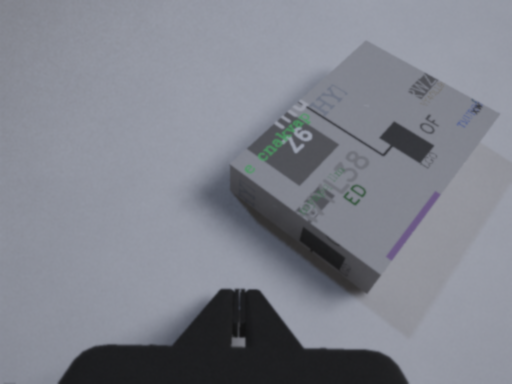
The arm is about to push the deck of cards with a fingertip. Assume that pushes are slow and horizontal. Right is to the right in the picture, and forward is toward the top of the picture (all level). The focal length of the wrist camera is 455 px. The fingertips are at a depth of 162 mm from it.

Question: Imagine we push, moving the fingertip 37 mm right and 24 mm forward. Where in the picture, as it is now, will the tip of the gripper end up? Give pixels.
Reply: (337, 236)

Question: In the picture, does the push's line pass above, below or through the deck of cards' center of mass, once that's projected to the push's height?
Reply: Below it

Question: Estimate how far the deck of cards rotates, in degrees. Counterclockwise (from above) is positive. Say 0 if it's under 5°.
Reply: 8

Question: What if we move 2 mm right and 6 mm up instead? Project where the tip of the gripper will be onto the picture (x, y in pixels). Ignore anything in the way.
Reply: (245, 289)

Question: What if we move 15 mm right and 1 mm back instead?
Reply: (281, 299)

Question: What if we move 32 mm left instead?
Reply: (149, 294)
